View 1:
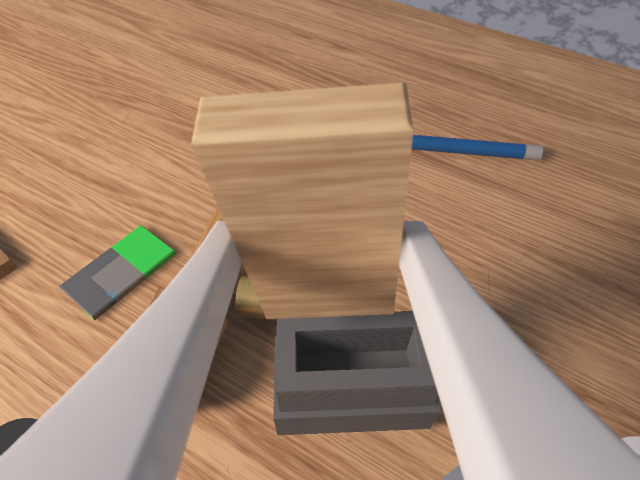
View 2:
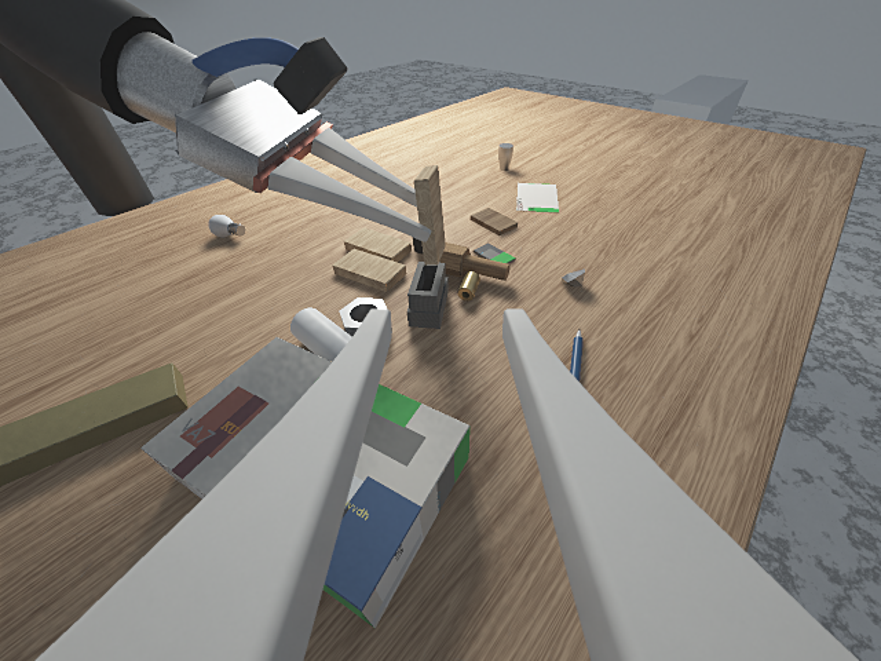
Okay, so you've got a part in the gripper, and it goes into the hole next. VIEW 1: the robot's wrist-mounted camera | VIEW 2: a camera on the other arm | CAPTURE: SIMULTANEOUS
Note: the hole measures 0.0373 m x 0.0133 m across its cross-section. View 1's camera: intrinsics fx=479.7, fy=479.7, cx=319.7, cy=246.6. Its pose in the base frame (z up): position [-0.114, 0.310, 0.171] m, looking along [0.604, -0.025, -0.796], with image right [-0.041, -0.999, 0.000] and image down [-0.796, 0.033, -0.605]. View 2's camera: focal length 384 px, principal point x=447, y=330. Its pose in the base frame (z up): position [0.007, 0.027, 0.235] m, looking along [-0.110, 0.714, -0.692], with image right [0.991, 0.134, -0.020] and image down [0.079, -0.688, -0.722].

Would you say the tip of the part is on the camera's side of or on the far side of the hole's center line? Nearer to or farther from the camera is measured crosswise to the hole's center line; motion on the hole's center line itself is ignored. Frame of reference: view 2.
far side
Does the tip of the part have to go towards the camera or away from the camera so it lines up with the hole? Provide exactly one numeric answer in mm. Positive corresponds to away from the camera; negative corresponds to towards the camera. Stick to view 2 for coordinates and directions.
-7
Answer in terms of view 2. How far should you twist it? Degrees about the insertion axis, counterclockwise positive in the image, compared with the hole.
+2
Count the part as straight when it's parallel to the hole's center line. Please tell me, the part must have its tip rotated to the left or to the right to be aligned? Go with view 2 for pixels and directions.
To the left.
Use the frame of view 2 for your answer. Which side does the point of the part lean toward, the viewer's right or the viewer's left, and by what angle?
The viewer's right, 3°
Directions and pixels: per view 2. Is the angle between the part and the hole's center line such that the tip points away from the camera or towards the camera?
towards
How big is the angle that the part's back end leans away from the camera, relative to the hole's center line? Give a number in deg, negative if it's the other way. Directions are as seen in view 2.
6
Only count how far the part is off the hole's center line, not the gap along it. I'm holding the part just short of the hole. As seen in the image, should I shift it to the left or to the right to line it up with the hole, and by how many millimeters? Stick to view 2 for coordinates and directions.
To the left, 8 mm
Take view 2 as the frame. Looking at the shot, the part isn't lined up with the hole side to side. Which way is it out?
Right
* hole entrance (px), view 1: x=356, y=348
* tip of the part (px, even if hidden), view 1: x=329, y=299
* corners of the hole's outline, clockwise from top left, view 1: x=295, y=331, x=414, y=326, x=421, y=366, x=295, y=371
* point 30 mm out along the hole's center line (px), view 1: x=363, y=297
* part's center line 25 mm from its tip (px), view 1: x=322, y=253
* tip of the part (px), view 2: x=435, y=255
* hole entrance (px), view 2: x=427, y=277
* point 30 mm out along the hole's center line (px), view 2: x=425, y=248
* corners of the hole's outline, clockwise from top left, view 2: x=423, y=265, x=437, y=266, x=431, y=291, x=415, y=290
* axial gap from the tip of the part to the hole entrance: 18 mm
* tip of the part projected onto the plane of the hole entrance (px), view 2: x=436, y=272
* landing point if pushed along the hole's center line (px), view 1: x=328, y=329
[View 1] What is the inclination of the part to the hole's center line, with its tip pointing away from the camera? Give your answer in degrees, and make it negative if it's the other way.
5
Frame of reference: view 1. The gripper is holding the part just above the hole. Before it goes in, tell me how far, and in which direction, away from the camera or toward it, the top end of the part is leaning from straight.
5 degrees, toward the camera
